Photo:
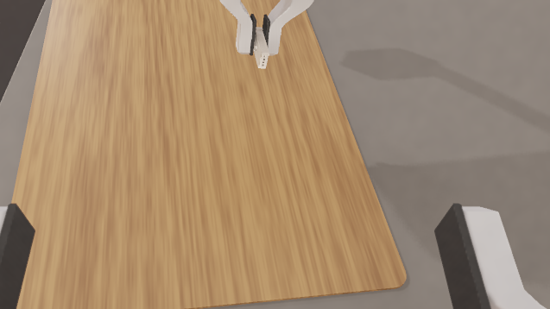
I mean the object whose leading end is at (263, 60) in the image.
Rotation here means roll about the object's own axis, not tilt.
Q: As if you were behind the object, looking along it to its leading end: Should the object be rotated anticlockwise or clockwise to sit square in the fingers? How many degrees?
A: Clockwise, 3°
